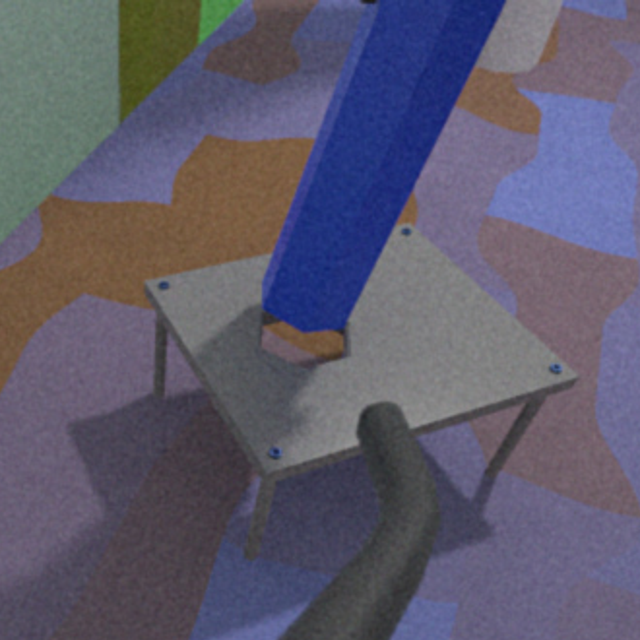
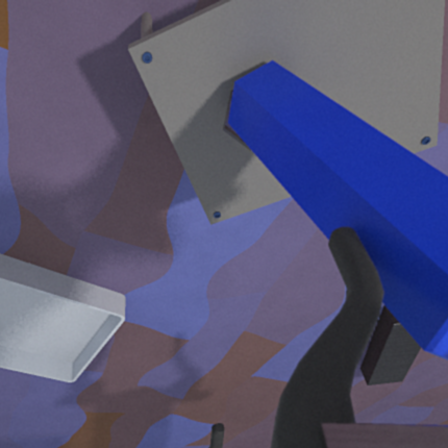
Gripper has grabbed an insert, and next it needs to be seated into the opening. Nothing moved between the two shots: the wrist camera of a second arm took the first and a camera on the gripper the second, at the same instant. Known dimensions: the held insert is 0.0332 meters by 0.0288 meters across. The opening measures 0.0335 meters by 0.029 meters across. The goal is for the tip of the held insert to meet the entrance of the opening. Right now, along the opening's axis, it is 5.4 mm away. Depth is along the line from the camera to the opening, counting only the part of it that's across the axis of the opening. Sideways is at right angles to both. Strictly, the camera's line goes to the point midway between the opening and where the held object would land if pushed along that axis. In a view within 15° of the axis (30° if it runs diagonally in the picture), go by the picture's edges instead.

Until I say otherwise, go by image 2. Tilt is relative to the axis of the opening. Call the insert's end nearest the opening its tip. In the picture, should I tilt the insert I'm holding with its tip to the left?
No
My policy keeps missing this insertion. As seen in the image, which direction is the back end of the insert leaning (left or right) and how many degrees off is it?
Right, 11 degrees
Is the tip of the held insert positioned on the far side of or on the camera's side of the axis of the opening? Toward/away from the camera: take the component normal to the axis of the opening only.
Camera's side
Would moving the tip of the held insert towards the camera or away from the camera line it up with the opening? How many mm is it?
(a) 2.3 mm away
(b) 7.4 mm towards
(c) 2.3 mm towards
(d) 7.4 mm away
d
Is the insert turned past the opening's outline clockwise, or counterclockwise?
counterclockwise
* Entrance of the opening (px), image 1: (305, 334)
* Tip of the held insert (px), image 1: (301, 307)
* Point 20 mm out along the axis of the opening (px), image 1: (317, 285)
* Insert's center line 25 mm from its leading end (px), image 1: (329, 242)
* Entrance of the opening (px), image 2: (260, 114)
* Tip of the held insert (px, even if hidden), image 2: (262, 102)
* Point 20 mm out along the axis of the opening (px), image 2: (270, 136)
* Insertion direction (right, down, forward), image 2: [-0.07, -0.71, 0.71]
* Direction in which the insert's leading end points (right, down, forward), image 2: [-0.26, -0.63, 0.73]
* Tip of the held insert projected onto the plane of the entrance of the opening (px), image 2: (260, 97)
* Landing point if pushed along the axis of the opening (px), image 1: (298, 319)
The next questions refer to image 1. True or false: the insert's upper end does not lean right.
false
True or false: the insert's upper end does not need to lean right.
true
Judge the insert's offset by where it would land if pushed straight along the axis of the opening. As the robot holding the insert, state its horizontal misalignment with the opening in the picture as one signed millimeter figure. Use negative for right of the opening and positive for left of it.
+3.5 mm
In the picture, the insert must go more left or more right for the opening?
More right
